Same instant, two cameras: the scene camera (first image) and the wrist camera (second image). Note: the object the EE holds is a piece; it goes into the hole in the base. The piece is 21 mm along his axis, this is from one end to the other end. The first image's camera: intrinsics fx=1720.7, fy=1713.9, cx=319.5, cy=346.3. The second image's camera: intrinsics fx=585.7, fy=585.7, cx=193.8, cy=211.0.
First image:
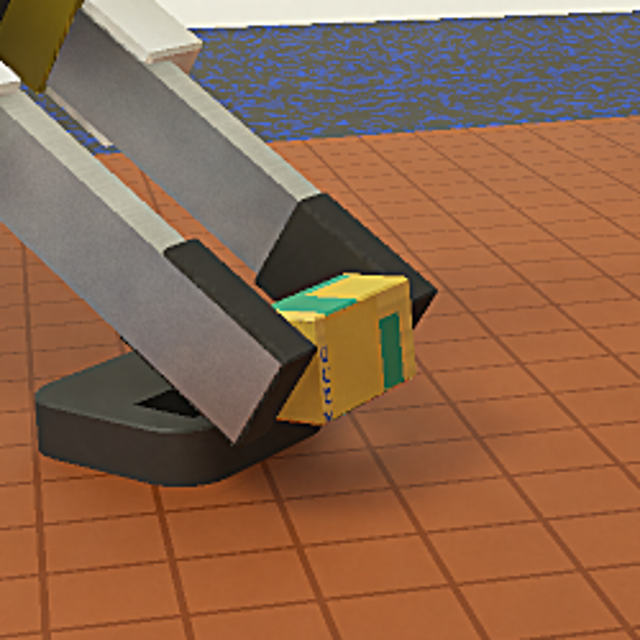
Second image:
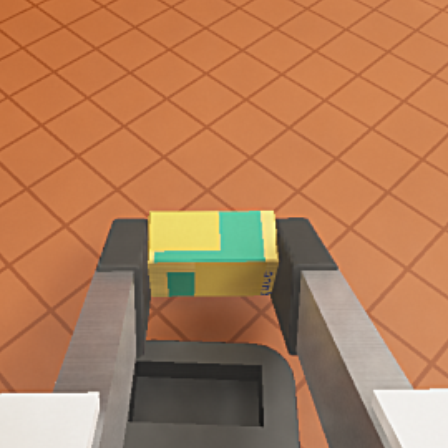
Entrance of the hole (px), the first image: (217, 387)
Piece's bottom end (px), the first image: (339, 397)
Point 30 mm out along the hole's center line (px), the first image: (209, 250)
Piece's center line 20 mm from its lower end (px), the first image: (330, 299)
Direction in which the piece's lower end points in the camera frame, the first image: [0.09, 0.96, 0.25]
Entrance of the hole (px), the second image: (196, 392)
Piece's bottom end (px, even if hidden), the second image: (210, 272)
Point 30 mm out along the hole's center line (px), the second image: (198, 342)
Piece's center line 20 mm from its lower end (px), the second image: (212, 236)
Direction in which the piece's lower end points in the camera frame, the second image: [-0.01, 0.56, 0.83]
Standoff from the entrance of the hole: 0.45 cm
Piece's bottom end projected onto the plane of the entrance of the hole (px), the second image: (209, 280)
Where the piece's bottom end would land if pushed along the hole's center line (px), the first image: (340, 418)

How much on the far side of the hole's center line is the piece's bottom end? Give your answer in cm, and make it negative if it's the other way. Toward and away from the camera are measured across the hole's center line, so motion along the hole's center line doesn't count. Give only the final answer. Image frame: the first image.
-2.35

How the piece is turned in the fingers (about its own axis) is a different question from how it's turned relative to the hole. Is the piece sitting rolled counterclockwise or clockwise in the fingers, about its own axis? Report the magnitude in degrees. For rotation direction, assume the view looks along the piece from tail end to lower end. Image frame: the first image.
0.0°

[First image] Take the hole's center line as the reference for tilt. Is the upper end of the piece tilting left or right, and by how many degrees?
Left, 2.9 degrees

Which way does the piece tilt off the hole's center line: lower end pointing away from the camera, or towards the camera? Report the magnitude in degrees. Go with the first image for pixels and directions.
Towards, 2.5°

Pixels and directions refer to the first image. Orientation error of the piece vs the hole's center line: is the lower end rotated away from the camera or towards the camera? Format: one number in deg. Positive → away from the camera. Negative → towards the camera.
-2.5

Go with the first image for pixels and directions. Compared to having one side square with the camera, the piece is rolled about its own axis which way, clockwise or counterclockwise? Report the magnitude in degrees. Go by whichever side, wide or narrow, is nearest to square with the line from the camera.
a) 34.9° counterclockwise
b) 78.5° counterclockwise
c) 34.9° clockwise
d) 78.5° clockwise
c
